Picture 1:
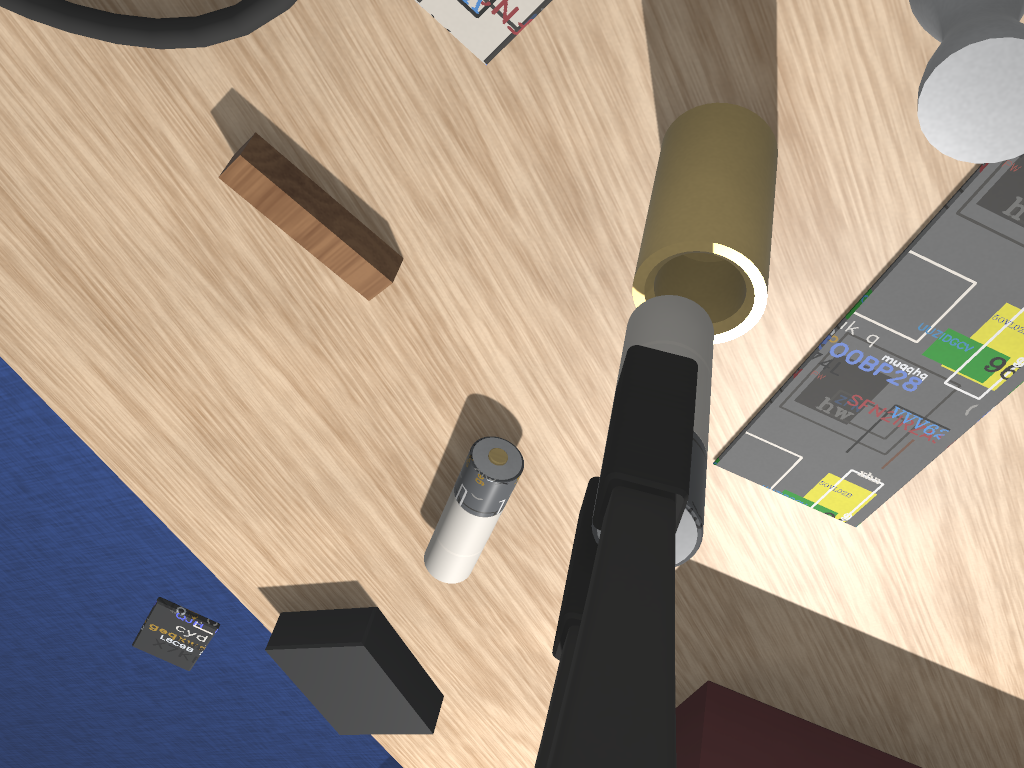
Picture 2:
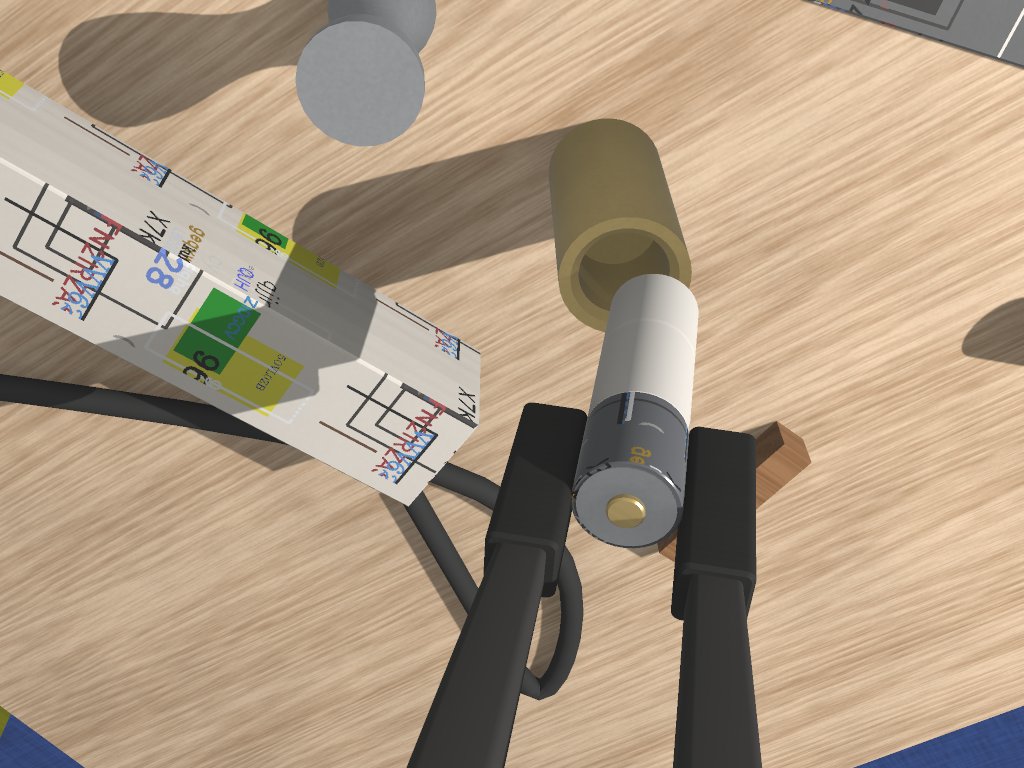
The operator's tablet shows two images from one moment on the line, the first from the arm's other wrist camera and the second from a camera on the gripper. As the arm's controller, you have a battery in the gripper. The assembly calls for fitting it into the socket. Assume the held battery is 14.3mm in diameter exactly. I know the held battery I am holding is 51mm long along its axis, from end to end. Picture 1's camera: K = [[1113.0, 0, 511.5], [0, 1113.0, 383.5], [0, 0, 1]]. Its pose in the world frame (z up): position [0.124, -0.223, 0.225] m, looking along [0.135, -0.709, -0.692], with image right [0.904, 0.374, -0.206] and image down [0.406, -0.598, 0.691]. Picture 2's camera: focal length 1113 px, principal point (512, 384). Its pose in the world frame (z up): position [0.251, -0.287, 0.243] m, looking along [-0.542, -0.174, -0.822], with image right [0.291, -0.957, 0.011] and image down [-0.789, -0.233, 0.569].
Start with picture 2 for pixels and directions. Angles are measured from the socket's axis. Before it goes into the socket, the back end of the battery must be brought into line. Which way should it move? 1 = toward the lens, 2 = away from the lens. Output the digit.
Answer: 2

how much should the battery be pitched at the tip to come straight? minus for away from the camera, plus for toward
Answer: +3°

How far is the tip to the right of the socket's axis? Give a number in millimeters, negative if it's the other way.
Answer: 3.6

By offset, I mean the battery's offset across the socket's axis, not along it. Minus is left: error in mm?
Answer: 3.6 mm

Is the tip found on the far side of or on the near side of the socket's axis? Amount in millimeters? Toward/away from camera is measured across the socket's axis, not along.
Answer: 4.3 mm to the far side

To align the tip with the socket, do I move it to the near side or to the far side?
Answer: Near side

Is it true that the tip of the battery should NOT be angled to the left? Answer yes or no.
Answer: no

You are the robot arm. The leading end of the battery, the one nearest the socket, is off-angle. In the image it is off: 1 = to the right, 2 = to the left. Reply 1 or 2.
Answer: 1

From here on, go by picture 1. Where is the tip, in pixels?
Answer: (670, 331)

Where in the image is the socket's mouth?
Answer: (698, 295)

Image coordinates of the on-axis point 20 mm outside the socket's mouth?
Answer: (687, 378)

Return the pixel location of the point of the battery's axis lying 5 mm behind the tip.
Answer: (668, 347)

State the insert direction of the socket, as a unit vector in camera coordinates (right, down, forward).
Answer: [0.21, -0.69, 0.69]

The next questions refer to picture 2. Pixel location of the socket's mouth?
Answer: (624, 277)

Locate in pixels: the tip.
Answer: (654, 311)

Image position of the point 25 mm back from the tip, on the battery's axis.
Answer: (642, 397)

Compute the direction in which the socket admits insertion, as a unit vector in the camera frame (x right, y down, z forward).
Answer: [-0.01, -0.57, 0.82]

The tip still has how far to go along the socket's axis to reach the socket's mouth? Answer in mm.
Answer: 5.3 mm

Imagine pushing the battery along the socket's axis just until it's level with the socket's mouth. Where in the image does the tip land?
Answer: (650, 294)

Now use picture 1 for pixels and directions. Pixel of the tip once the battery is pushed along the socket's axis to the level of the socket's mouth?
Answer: (673, 310)

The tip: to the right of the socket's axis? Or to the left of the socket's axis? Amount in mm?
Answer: 3.7 mm left

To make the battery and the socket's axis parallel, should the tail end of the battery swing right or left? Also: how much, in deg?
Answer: 2° left
